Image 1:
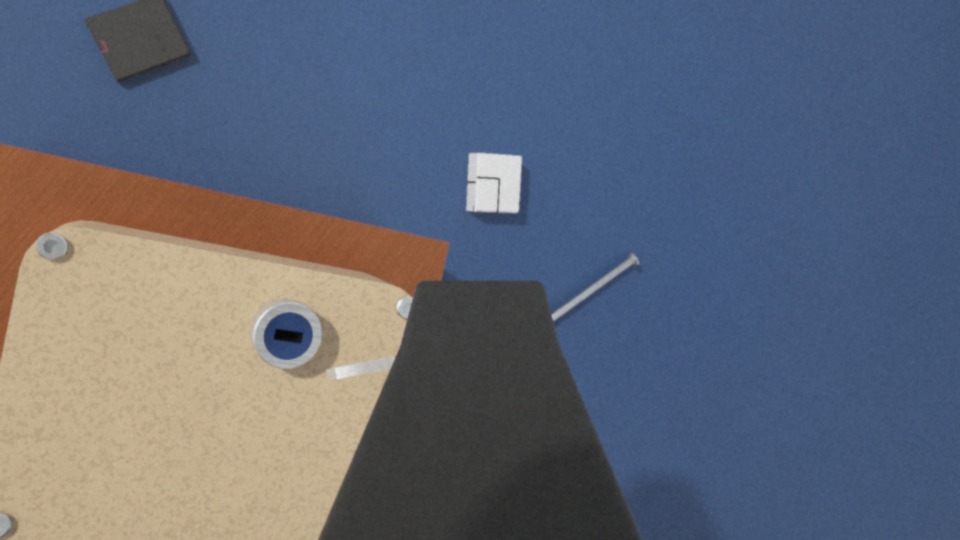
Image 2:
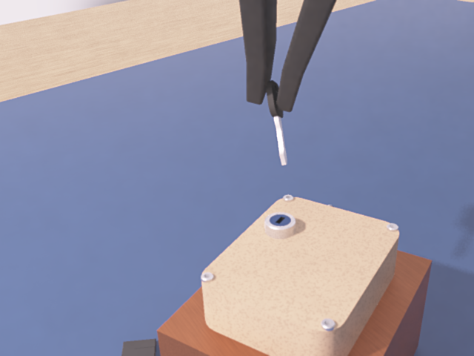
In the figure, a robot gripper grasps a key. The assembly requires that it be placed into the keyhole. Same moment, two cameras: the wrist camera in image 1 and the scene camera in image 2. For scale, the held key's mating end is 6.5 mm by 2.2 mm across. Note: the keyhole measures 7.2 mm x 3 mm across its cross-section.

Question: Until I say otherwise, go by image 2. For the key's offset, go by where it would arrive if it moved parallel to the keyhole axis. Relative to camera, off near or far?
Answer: Far
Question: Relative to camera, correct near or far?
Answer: Near
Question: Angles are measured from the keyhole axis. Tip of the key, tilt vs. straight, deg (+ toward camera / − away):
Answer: 33°
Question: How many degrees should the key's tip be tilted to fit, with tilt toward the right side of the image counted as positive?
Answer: -8°
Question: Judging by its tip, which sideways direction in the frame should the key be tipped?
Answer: Left
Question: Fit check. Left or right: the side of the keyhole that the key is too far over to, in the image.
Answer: Right
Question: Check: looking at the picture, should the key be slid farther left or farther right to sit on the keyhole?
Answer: Farther left
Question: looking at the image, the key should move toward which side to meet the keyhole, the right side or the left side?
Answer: the left side
